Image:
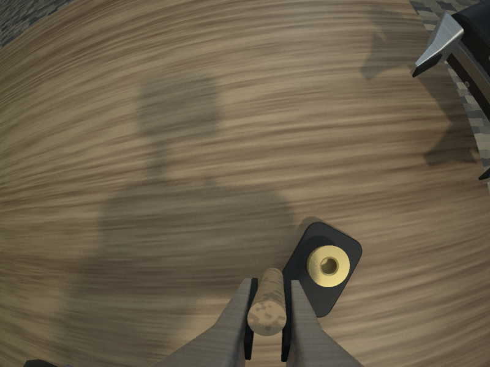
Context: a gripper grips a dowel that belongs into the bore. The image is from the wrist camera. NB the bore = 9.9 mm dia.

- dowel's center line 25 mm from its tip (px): [271, 288]
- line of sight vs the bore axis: 10.0°
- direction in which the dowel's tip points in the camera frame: [0.12, 0.18, 0.98]

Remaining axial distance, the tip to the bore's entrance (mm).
Unclear from nearly end-on: roughly 28 to 45 mm. A look from the side would settle it.
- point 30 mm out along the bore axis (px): [338, 270]
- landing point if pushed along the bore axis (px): [276, 270]
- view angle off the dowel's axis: 9.7°
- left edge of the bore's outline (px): [321, 266]
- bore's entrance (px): [329, 266]

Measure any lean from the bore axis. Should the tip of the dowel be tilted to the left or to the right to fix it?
The tip should be tilted to the right.

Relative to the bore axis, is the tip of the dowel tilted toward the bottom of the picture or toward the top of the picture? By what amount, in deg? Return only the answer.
2.9° up

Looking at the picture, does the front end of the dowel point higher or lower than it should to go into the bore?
higher

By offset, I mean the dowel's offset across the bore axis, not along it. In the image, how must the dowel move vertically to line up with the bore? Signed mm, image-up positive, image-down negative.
+1.2 mm

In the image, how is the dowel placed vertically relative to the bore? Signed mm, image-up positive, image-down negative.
-1.2 mm
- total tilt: 3.3°
